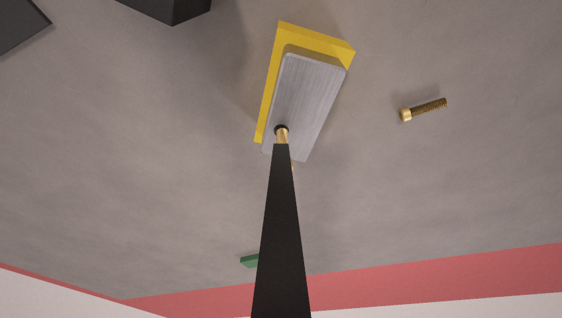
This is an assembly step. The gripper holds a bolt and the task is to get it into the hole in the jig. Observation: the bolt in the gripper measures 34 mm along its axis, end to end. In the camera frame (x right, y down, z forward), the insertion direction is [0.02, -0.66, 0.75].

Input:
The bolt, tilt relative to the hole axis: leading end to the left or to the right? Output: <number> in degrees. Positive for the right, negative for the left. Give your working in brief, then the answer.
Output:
Leading end at (282, 132)
10 mm back along its center line: (282, 141)
If it were straight, that would be at (281, 140)
The difference has a component of 0.3 px to the right
At about 1.54 px/mm, that's 0.3 / 1.54 = 0.2 mm
Its tail end leans asin(0.2 / 10) = 1° that way, so its leading end points to the left
Answer: -1
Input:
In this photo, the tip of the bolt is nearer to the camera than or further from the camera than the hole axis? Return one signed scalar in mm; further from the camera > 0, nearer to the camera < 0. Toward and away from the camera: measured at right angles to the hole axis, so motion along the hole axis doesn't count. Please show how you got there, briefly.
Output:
Leading end at (282, 132), hole at (281, 130)
Gap along the axis ≈ 0.4 mm
Pushed straight in, it lands at (282, 131)
Its miss has a component of 0.9 px further from the camera
Scale that way ≈ 1.22 px/mm
Offset = 0.9 / 1.22 = 0.7 mm
Answer: +0.7
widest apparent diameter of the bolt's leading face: 11 px
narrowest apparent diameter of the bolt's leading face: 9 px
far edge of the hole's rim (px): (280, 136)
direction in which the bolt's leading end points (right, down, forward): [0.00, -0.72, 0.69]
